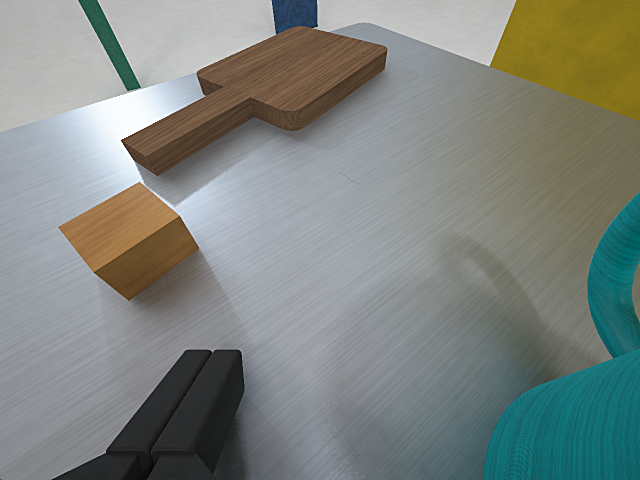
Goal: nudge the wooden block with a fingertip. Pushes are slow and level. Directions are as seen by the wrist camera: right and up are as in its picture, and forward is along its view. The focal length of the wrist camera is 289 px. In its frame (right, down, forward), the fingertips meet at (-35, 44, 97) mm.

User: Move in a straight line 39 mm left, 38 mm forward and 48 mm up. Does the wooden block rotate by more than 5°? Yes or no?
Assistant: Yes

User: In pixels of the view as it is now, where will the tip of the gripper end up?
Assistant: (160, 231)

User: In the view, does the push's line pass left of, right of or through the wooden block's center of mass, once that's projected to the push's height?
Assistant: Right of it
